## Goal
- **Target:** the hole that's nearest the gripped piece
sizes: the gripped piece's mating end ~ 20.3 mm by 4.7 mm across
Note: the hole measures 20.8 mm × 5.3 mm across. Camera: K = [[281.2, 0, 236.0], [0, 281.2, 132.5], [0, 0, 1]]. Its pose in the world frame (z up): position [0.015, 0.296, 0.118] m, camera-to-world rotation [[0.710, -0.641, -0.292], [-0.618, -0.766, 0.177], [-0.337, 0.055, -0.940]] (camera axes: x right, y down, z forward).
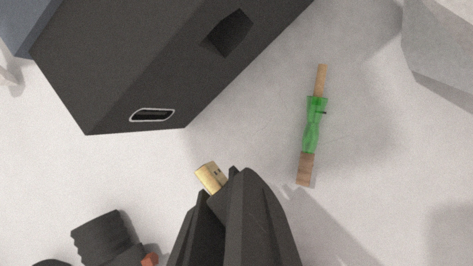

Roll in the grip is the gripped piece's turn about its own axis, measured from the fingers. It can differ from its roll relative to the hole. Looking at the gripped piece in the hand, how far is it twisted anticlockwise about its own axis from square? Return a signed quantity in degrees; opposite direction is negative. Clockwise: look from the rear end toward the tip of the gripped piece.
-11
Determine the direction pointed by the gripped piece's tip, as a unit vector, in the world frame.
[0.04, 0.99, 0.10]
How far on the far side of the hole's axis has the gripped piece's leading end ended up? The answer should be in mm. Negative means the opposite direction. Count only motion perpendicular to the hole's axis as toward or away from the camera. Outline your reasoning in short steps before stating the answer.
Tip at (204, 165), hole at (153, 114)
Gap along the axis ≈ 24.5 mm
Pushed straight in, it lands at (163, 112)
Its miss has a component of 3.1 px further from the camera
Scale that way ≈ 1.12 px/mm
Offset = 3.1 / 1.12 = 2.8 mm
=> 2.8
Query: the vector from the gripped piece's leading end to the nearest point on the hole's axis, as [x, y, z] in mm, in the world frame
[-1.5, 0.0, 3.9]
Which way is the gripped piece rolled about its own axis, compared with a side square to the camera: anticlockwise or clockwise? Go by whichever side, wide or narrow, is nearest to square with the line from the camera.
anticlockwise
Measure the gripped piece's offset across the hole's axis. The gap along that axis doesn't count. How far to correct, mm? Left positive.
3.2 mm
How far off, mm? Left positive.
-3.2 mm
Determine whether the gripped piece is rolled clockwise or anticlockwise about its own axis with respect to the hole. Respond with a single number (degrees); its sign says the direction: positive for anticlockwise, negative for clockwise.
-16
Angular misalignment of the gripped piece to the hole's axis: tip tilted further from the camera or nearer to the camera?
nearer
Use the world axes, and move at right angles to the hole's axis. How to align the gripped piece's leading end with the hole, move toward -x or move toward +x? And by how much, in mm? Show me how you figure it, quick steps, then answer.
Move to the right ≈ -3.2 mm, along [0.89, 0.00, -0.46]
Move further from the camera ≈ -2.8 mm, along [-0.46, 0.00, -0.89]
x: -3.2 × 0.89 + -2.8 × -0.46 = -1.6 mm
=> 1.6 mm -x
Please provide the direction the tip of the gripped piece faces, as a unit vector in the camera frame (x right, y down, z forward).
[-0.62, -0.78, 0.07]
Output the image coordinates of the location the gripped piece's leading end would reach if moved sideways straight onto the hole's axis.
(195, 170)
